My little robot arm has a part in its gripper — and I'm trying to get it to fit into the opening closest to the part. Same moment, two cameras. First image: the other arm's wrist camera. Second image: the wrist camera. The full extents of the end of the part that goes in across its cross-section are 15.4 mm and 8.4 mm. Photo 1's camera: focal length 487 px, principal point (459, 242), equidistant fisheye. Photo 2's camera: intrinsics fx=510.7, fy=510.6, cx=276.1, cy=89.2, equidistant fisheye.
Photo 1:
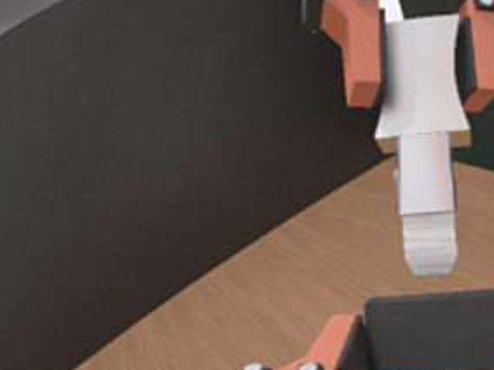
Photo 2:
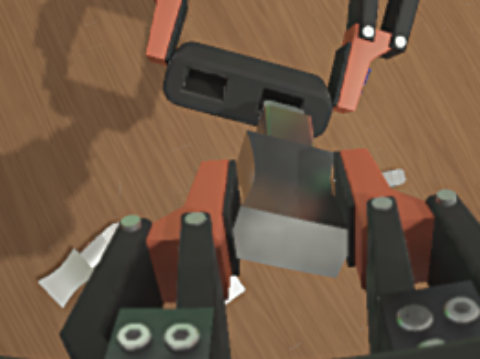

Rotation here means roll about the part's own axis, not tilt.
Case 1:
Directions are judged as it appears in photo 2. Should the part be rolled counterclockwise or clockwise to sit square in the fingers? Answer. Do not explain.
Counterclockwise
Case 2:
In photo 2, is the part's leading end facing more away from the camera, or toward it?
Away
